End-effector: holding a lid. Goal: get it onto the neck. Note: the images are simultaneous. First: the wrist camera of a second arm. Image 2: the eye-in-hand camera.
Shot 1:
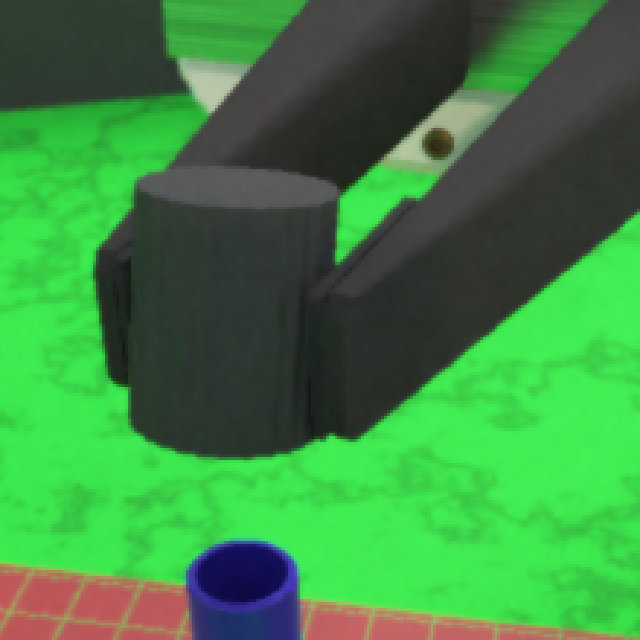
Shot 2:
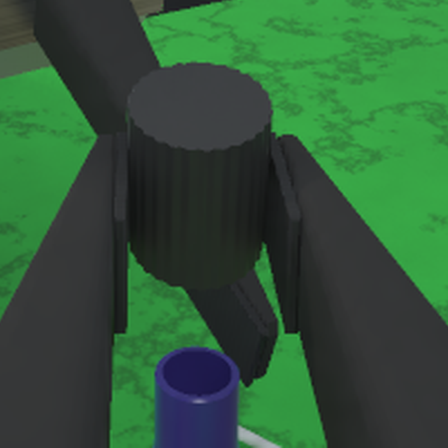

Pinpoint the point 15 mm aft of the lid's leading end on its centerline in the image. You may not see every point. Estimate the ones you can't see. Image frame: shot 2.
[198, 149]
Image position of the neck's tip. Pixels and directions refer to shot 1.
[241, 572]
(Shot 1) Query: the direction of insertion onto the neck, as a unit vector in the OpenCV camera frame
[0.07, 0.83, 0.55]
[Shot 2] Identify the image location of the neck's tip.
[197, 372]
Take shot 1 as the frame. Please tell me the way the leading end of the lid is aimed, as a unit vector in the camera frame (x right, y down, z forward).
[-0.05, 0.93, 0.37]
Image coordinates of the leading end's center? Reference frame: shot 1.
[225, 422]
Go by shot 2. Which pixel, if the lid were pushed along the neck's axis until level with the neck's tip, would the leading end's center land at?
[193, 365]
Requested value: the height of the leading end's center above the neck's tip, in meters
0.0194
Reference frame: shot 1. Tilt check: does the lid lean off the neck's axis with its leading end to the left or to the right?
left
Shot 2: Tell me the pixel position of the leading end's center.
[195, 238]
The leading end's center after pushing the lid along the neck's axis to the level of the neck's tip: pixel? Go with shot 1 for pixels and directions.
[238, 582]
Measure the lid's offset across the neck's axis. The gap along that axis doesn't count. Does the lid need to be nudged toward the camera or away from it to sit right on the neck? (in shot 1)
Away from it
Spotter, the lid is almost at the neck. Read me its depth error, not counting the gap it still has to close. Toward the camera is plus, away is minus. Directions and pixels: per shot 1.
+1.4 mm
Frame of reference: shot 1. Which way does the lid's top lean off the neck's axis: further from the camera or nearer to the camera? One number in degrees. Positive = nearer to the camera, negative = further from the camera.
-12
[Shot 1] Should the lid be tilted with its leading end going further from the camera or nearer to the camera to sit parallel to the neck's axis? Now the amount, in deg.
12° further
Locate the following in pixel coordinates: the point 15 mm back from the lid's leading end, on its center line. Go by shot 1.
[233, 266]
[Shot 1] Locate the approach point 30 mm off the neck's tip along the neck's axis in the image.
[221, 315]
